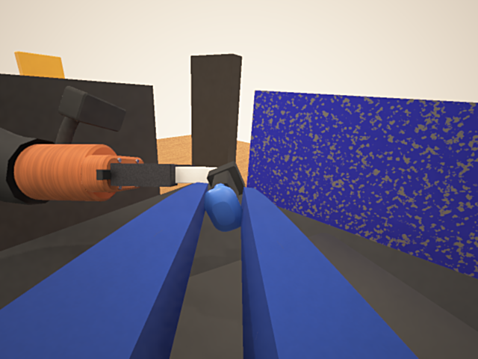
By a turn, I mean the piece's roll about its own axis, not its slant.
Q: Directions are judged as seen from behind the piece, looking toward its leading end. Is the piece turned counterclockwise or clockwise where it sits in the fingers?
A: Counterclockwise
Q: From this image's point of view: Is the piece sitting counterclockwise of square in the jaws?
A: Yes
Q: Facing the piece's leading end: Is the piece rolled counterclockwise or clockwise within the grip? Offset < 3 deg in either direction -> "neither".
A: Clockwise
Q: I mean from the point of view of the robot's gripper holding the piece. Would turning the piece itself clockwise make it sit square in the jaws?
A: Yes
